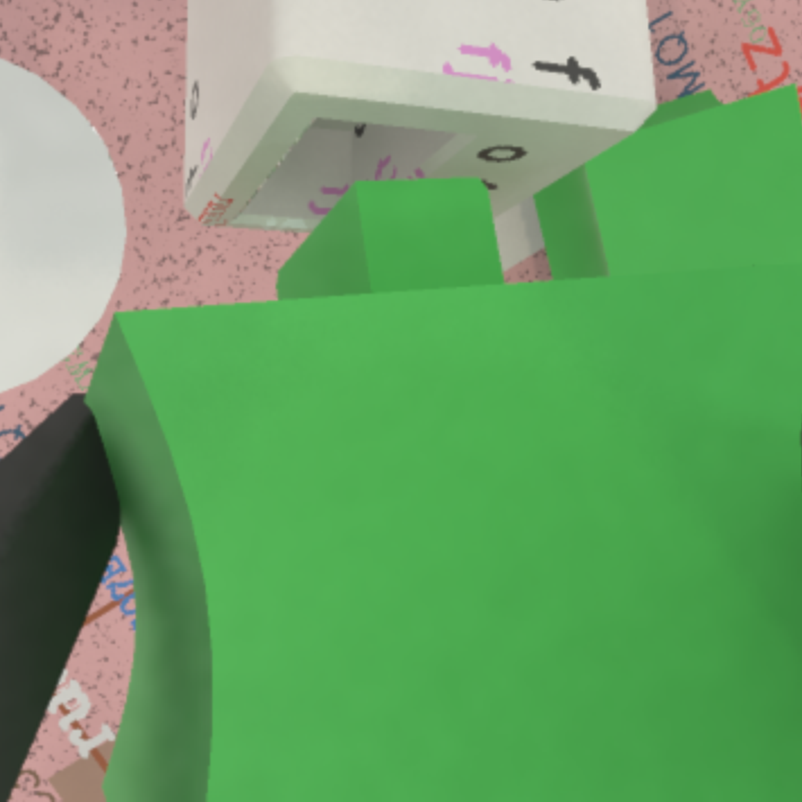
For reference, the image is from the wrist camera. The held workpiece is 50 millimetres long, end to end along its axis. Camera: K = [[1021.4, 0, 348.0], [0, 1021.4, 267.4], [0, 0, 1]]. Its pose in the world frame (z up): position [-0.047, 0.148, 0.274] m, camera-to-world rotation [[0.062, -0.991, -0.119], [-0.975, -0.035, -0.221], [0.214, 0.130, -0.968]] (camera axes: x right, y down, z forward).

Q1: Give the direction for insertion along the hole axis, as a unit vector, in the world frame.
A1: [0.93, 0.00, -0.36]
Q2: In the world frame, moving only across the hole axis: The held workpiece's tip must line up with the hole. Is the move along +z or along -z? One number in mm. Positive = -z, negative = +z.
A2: 7.2
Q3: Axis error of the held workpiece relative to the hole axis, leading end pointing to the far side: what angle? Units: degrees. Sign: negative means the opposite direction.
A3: 0
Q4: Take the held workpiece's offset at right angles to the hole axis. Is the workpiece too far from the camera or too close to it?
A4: Too close to the camera, by 7.4 mm.
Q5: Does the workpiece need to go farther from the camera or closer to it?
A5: Farther from the camera, by 7.4 mm.
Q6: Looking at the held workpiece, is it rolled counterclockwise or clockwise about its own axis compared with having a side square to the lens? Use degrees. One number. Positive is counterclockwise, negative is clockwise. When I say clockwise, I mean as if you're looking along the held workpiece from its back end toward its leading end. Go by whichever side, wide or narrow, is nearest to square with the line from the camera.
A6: -20
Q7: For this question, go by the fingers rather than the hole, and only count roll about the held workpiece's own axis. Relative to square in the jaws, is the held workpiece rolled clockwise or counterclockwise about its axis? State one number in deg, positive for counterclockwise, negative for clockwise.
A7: -17
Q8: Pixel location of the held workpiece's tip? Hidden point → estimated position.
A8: (366, 229)
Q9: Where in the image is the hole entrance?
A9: (339, 184)
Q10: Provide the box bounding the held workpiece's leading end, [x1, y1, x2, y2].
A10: [278, 176, 478, 270]
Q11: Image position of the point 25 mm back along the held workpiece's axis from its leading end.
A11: (405, 489)
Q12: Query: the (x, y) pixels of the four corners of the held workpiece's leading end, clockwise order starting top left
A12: (355, 181), (478, 176), (375, 264), (278, 270)
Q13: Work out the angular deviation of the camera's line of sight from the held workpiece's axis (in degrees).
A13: 75
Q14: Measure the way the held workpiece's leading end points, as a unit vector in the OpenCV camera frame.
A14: [-0.14, -0.96, 0.23]
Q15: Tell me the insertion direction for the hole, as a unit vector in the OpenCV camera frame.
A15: [-0.02, -0.97, 0.24]
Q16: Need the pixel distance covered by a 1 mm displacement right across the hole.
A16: 9.4
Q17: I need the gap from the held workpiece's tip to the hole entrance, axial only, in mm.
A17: 7.1
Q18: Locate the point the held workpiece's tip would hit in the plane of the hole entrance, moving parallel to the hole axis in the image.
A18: (365, 160)
